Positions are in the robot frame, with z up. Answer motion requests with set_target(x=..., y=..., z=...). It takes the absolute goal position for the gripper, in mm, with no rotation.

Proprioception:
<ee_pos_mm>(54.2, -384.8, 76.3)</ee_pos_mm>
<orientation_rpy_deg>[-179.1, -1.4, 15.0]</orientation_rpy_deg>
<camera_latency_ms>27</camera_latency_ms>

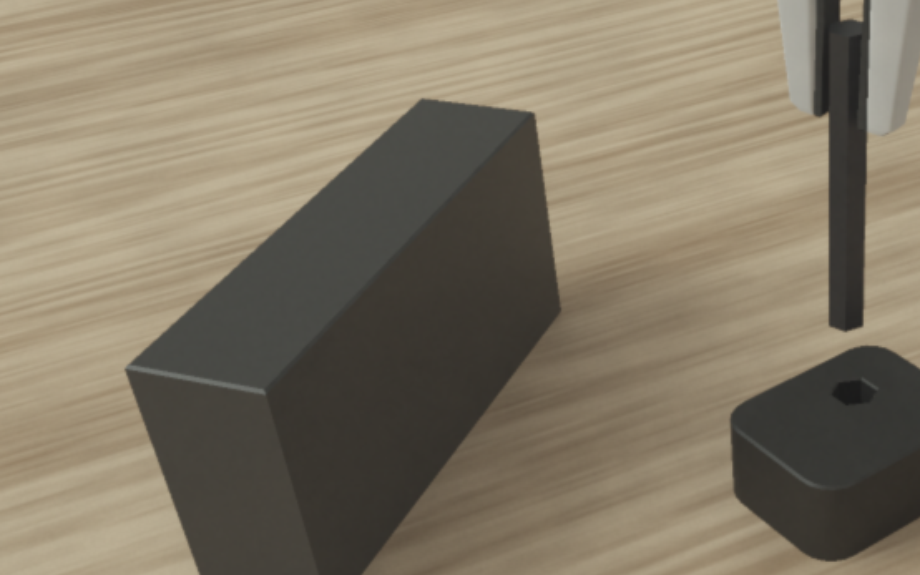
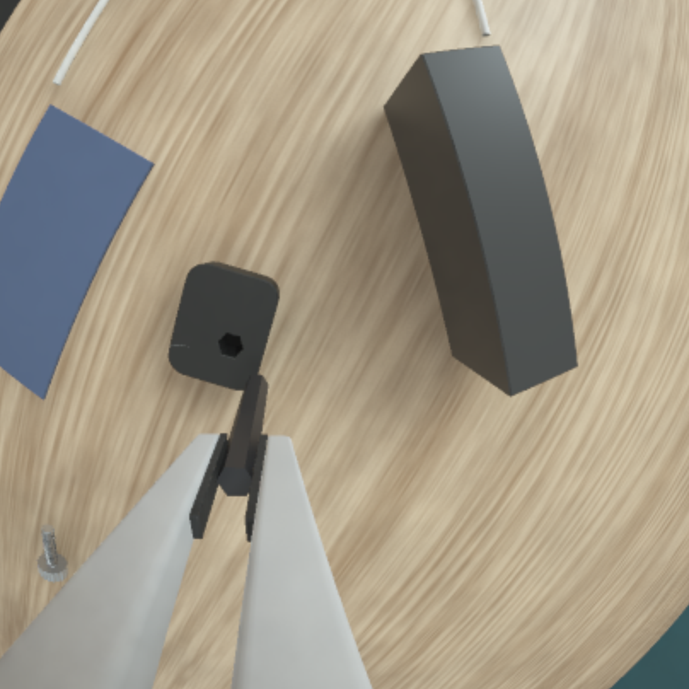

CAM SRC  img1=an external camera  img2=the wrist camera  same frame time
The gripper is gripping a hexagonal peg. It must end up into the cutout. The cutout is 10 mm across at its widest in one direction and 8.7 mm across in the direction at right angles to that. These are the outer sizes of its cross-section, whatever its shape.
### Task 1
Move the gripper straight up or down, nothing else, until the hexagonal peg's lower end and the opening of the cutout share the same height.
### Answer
set_target(x=54.2, y=-384.8, z=69.2)
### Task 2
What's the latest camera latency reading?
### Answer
27 ms
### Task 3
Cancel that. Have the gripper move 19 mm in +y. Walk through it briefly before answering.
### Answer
Now at (54.2, -384.8, 76.3)
Move by (0.0, 19.0, 0.0)
x: 54.2 + 0.0 = 54.2
y: -384.8 + 19.0 = -365.8
z: 76.3 + 0.0 = 76.3
Answer: set_target(x=54.2, y=-365.8, z=76.3)
